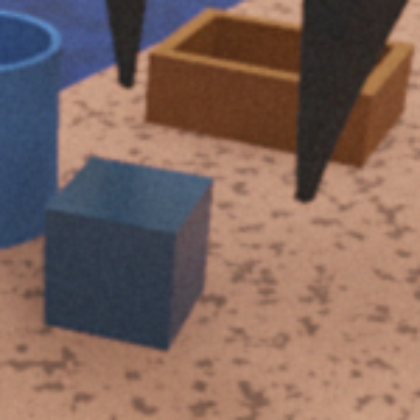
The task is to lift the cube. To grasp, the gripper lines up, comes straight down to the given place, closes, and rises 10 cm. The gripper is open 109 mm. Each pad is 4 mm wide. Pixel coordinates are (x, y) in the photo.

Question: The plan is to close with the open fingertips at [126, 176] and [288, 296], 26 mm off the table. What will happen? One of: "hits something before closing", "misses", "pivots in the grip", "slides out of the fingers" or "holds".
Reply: slides out of the fingers
